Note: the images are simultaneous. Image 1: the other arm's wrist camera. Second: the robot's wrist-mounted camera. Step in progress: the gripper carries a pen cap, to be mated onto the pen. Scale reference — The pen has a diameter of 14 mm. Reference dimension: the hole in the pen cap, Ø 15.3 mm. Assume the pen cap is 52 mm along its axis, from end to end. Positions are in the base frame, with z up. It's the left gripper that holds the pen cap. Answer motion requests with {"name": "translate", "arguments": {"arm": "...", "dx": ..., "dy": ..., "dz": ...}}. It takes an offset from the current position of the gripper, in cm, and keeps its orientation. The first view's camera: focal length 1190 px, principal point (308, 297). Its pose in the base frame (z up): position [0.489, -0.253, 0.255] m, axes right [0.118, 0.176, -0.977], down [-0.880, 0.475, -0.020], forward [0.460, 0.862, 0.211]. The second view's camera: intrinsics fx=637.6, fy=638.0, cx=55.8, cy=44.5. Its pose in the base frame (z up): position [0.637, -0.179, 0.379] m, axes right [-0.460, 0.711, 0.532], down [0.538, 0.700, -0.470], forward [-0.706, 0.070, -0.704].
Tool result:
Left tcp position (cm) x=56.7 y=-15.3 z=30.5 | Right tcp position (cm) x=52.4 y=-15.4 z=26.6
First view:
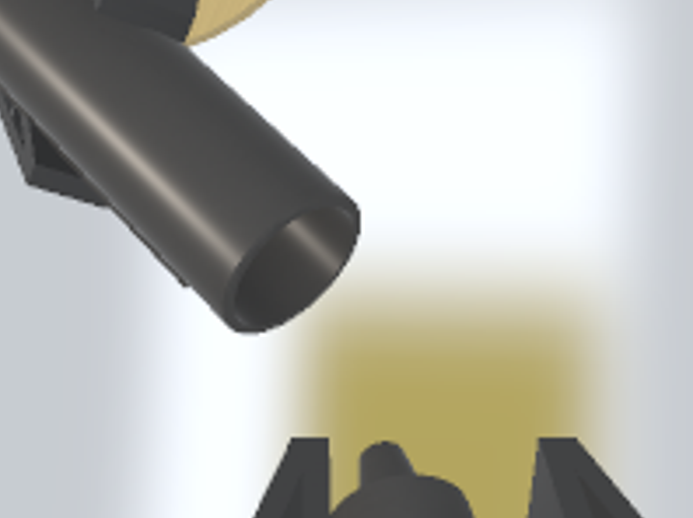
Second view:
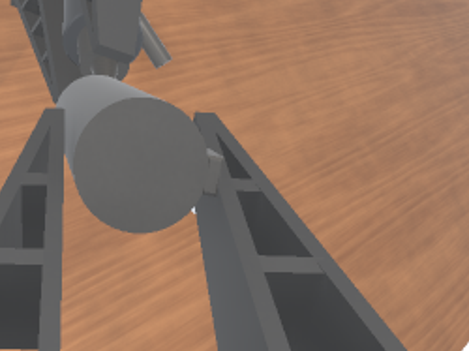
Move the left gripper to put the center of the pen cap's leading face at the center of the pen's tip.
{"name": "translate", "arguments": {"arm": "left", "dx": -1.9, "dy": 0.0, "dz": -1.0}}
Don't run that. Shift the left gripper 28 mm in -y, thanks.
{"name": "translate", "arguments": {"arm": "left", "dx": 0.0, "dy": -2.8, "dz": 0.0}}
